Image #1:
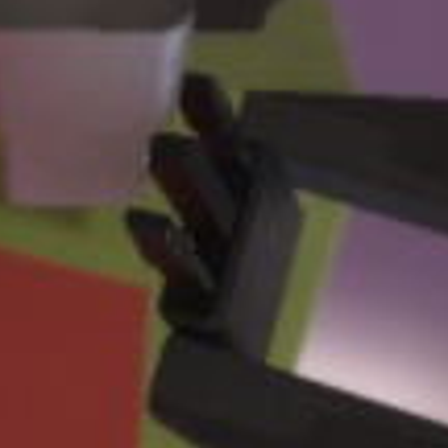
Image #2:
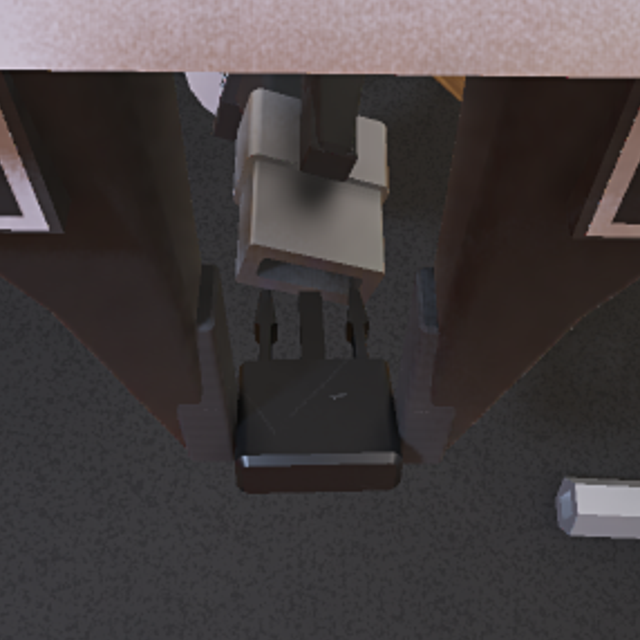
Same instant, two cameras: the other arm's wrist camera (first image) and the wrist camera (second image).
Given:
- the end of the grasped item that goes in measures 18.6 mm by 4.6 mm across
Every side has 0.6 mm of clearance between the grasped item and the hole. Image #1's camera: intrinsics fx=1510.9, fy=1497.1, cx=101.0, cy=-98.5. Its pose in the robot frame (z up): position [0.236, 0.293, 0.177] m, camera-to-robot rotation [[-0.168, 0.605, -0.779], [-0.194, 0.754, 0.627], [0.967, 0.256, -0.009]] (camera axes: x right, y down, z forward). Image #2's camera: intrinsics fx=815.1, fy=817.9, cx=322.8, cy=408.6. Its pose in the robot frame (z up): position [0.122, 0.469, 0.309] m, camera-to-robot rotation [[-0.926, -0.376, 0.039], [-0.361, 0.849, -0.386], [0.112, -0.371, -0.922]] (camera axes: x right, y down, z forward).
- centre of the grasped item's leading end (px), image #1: (169, 148)
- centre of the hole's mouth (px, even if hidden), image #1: (75, 67)
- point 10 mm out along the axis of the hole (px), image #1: (74, 111)
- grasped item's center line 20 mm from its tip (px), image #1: (216, 226)
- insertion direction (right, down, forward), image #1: [0.03, -0.52, -0.86]
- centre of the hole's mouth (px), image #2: (309, 277)
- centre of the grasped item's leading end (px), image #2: (310, 300)
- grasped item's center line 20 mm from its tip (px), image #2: (314, 378)
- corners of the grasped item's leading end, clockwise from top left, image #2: (260, 289), (359, 288), (358, 310), (261, 311)
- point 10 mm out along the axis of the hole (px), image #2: (309, 322)
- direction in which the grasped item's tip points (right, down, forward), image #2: [-0.04, -0.69, 0.72]
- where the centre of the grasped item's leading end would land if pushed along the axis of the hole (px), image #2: (310, 244)
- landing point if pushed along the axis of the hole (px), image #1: (177, 98)

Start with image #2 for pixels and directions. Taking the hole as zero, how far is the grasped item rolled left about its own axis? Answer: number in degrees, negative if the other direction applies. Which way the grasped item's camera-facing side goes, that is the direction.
18.2

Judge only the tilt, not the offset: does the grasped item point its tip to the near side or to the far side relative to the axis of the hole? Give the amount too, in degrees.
18.4 degrees to the far side

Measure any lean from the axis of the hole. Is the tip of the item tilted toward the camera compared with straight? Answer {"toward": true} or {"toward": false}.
{"toward": false}

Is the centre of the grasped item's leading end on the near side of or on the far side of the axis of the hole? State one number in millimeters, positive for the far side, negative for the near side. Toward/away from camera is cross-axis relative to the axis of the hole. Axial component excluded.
-9.6

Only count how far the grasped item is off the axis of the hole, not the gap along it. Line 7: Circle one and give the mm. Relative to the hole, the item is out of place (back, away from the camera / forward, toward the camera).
Forward, toward the camera, 9.6 mm
